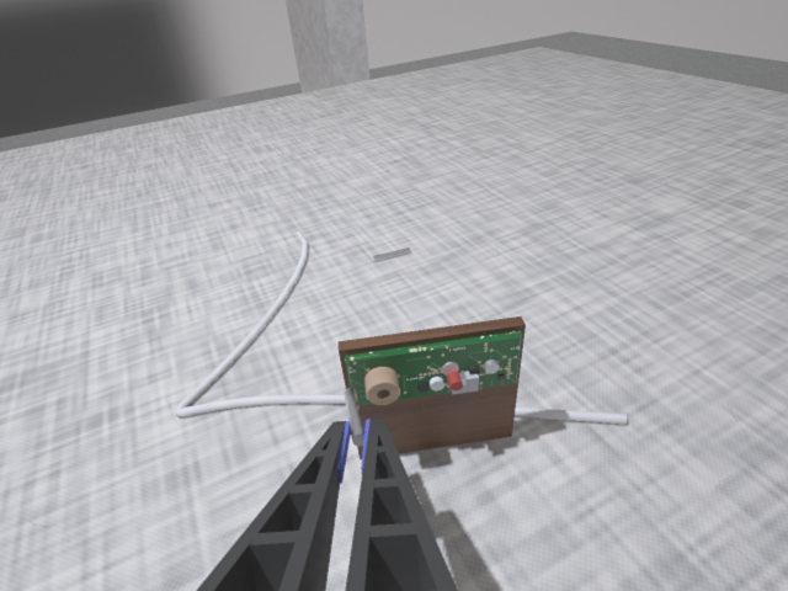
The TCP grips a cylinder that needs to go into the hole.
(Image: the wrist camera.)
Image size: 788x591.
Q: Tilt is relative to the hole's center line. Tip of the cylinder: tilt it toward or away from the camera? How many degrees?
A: Toward, 17°
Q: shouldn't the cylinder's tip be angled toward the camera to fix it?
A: yes
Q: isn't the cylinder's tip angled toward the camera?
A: no
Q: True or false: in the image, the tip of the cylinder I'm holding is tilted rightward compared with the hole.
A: False
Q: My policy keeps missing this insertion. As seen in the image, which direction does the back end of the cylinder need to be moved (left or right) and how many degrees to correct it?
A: Left, 5 degrees
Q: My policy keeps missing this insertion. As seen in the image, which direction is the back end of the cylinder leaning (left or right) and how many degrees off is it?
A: Right, 5 degrees
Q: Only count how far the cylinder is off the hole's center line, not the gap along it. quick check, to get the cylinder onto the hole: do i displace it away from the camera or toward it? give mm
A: away from the camera, 5.0 mm
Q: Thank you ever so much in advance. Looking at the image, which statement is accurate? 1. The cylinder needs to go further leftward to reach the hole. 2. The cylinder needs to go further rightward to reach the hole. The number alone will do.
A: 2
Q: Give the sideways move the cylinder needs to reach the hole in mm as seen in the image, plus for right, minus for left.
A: +12.6 mm
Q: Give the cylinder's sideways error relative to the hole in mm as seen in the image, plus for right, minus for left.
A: -12.6 mm
